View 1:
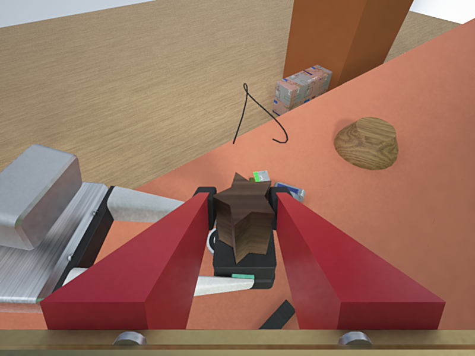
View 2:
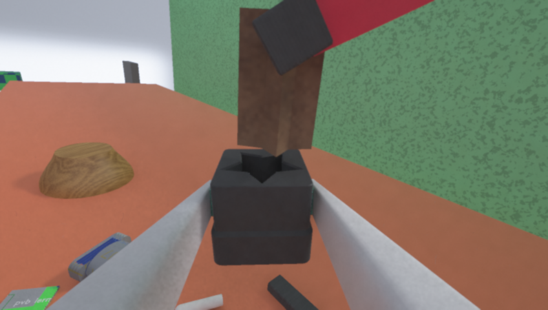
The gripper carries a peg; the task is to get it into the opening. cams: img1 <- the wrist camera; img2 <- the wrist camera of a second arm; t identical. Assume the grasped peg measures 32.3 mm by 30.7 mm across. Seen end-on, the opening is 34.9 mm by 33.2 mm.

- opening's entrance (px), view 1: [244, 239]
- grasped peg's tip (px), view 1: [244, 239]
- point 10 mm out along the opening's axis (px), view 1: [244, 232]
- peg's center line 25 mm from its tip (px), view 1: [245, 221]
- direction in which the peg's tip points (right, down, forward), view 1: [0.00, 0.64, 0.77]
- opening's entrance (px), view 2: [261, 163]
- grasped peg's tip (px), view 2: [274, 143]
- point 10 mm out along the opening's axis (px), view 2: [261, 143]
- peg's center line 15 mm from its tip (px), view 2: [276, 110]
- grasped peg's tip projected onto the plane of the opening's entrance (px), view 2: [273, 163]
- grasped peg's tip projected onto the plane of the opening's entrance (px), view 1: [244, 246]

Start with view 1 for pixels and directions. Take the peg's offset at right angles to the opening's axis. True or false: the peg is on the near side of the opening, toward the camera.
True

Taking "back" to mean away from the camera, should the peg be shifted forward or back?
back

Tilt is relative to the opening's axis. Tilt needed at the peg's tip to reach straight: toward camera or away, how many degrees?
Toward, 3°

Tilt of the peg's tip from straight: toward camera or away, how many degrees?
Away, 3°

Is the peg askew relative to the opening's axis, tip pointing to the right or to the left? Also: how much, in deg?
0°
